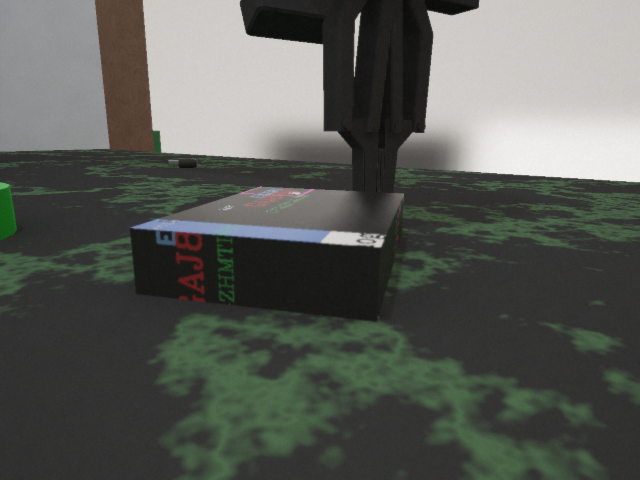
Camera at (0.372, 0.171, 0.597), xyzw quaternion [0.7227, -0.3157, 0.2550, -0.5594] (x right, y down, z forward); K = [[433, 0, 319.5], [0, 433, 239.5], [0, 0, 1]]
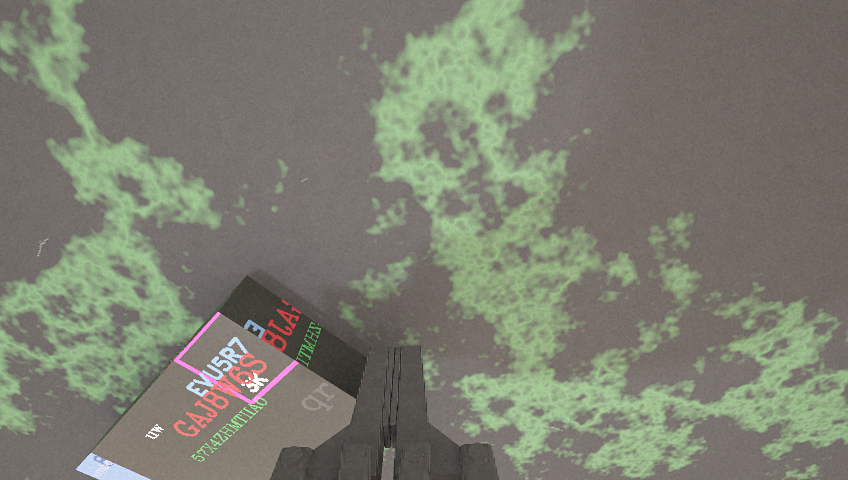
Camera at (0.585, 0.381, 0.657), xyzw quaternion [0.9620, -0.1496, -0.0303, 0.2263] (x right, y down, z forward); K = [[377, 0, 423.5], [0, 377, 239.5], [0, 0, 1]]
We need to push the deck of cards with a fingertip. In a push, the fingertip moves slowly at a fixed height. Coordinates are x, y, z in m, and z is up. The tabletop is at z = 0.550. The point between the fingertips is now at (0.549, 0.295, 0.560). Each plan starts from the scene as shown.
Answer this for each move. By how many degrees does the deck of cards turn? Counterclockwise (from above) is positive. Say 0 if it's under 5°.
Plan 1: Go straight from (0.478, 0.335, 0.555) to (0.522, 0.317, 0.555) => -25
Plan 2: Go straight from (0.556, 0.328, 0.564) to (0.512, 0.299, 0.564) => 0
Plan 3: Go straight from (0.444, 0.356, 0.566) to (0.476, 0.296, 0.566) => 0
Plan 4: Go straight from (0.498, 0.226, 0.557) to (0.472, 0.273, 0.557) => -29
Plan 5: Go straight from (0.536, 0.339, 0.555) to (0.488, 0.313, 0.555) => 23
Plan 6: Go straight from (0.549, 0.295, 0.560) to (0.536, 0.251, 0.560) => -25
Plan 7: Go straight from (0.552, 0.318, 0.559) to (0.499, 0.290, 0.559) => 0
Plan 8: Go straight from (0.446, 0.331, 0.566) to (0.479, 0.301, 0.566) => -13
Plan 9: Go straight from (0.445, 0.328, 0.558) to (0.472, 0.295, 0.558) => 0
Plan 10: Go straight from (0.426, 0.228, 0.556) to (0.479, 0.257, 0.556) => 21
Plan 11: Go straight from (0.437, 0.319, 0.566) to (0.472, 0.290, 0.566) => 0
